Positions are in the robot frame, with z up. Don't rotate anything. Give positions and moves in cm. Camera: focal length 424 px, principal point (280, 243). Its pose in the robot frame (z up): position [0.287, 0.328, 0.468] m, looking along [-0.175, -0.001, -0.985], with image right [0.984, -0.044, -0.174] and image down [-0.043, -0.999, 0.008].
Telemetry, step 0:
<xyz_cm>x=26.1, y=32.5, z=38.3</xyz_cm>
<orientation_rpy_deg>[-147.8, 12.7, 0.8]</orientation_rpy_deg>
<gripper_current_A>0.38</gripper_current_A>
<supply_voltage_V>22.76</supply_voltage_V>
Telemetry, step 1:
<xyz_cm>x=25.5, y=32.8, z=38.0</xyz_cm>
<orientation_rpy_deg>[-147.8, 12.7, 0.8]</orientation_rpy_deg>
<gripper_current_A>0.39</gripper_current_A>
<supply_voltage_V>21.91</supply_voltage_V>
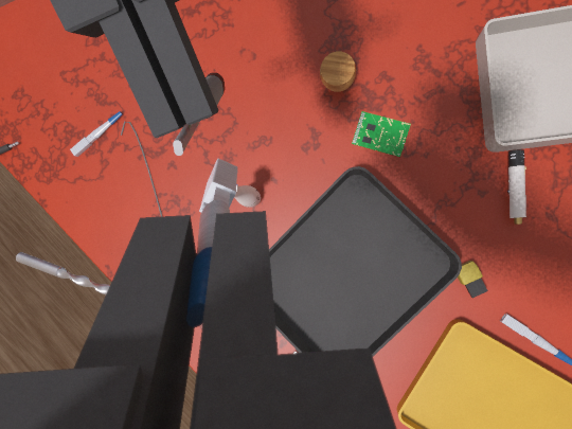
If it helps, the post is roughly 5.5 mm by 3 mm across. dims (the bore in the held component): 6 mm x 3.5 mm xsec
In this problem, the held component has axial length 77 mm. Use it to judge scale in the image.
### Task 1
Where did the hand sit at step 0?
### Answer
x=26.1, y=32.5, z=38.3

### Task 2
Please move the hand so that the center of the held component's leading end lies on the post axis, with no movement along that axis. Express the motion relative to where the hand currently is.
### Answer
x=-1.5, y=0.6, z=0.6

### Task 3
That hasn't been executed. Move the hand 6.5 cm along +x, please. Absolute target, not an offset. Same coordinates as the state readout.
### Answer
x=32.0, y=32.8, z=38.0
